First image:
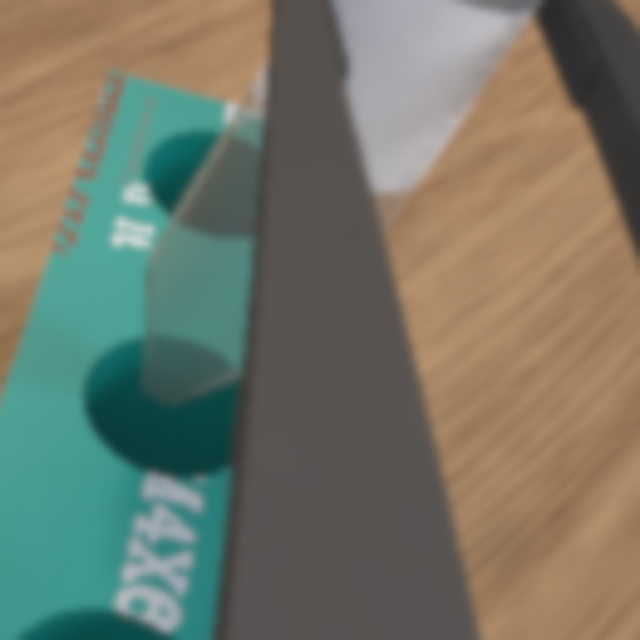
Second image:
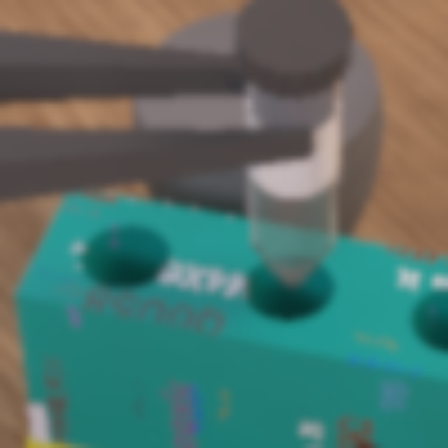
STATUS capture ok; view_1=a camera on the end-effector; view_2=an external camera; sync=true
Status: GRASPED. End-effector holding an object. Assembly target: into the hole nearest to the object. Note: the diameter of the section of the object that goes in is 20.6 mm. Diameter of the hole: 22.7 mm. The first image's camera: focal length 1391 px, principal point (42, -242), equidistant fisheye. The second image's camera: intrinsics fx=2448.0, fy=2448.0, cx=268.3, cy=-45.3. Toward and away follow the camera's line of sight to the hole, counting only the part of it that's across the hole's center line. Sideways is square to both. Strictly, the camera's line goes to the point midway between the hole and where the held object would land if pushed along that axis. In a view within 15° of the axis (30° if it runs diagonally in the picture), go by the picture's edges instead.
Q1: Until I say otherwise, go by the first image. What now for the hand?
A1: Tilt the object's top 9° left and 6° toward the camera, pivoting on its lower end. Shift the object 0.18 cm right. Then slide it straight in.

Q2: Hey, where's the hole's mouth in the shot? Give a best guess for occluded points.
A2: (171, 404)

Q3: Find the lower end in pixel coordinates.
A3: (163, 387)

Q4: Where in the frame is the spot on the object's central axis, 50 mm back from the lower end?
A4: (355, 101)

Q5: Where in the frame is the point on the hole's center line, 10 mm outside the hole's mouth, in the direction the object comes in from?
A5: (191, 358)

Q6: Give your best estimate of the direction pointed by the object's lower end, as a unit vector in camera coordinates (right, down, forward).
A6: [-0.35, 0.84, 0.41]

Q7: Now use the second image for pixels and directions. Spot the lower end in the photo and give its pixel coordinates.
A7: (292, 276)

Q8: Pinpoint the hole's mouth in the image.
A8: (289, 287)

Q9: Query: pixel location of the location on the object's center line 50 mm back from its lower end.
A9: (293, 153)

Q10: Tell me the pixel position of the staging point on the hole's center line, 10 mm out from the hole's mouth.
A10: (288, 258)

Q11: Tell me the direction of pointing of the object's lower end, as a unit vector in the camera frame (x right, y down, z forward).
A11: [0.00, 0.66, 0.75]

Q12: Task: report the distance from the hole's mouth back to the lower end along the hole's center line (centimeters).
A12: 0.25 cm

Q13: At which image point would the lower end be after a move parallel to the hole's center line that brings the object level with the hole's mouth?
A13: (292, 283)

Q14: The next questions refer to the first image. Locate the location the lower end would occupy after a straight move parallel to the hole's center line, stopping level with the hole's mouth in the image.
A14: (158, 398)
